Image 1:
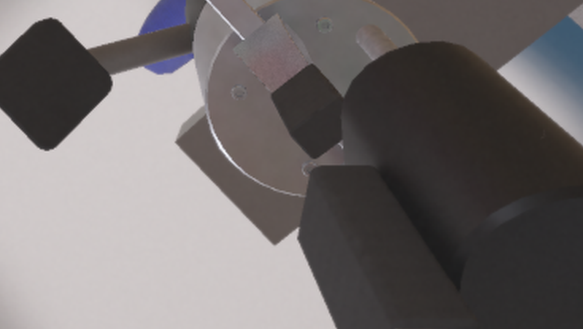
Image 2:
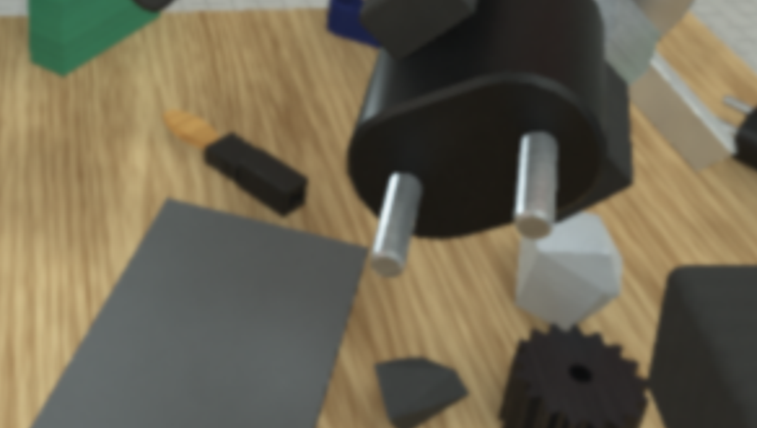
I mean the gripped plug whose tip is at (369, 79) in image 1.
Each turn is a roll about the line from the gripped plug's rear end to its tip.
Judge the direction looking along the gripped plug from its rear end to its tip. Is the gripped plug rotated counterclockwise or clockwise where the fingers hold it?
counterclockwise
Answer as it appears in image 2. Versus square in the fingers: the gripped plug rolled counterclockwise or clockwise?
clockwise
